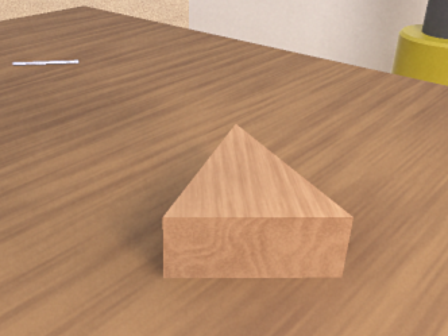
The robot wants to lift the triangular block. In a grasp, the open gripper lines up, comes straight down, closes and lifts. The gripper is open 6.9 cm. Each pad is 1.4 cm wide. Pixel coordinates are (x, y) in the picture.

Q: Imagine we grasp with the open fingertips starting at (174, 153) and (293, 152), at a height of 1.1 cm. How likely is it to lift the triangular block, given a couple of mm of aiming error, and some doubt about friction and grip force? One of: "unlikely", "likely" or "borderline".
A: borderline
